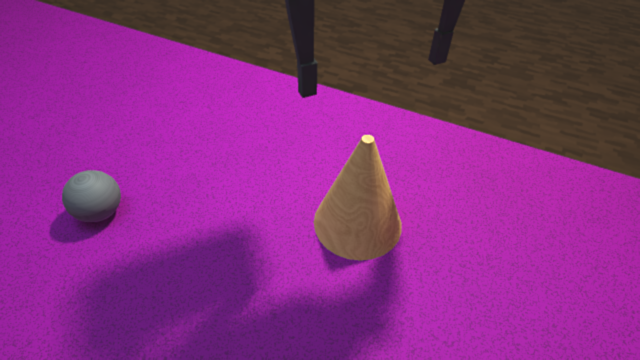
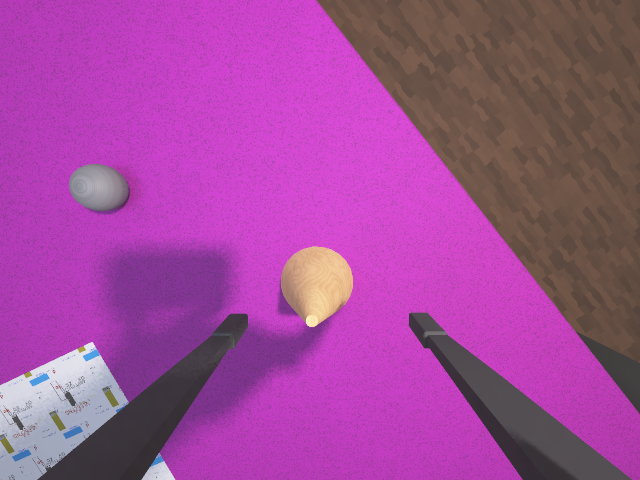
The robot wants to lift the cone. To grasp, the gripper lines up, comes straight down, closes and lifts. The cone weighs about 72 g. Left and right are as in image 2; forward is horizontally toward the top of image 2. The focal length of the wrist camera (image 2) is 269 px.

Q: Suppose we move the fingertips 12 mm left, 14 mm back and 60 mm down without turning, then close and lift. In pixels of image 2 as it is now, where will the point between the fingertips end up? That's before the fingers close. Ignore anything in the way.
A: (310, 302)

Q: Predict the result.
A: It's held firmly, and lifts cleanly.

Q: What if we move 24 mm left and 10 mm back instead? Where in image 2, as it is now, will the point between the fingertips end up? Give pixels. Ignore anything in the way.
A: (278, 337)

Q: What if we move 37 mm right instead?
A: (404, 320)

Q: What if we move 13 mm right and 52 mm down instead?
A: (346, 288)

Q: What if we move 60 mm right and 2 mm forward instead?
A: (450, 317)
